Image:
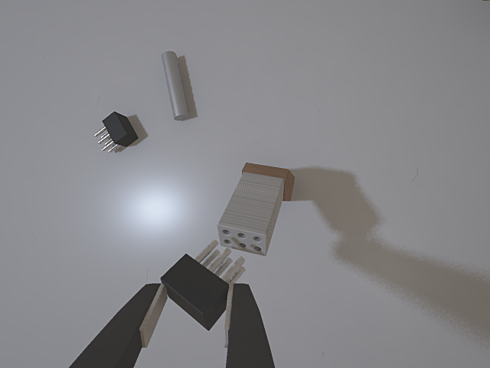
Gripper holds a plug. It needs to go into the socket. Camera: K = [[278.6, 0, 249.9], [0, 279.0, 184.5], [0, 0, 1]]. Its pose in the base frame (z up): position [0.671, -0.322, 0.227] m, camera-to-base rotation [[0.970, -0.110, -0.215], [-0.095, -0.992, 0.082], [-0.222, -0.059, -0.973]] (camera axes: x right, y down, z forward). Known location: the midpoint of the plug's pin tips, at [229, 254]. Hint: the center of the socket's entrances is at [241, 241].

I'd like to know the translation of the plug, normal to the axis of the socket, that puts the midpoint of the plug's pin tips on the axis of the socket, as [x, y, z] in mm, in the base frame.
[2.6, -1.5, -0.7]
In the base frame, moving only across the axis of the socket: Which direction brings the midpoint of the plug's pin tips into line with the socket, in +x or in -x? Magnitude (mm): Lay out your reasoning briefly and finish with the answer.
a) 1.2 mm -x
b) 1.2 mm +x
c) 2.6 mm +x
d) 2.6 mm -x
Move right ≈ 3.1 mm, along [0.87, -0.46, -0.19]
Move away from the camera ≈ 0.2 mm, along [-0.46, -0.59, -0.67]
x: 3.1 × 0.87 + 0.2 × -0.46 = 2.6 mm
Final answer: c
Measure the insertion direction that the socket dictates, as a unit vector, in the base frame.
[0.19, 0.67, -0.72]
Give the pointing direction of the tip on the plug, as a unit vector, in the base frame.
[0.51, 0.54, -0.67]
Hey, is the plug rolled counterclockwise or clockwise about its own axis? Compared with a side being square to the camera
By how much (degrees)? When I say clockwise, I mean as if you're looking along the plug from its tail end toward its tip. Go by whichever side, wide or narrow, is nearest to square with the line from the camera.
25 degrees counterclockwise
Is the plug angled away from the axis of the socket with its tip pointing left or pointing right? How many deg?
19 degrees right
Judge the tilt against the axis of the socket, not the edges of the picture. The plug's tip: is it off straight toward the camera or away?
Toward, by 7°.
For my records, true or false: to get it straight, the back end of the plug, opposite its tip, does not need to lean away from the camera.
True
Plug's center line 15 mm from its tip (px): [208, 278]
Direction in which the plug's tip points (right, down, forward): [0.59, -0.56, 0.58]
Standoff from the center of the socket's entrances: 10.0 mm
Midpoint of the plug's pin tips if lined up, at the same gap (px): [235, 257]
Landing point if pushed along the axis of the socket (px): [236, 238]
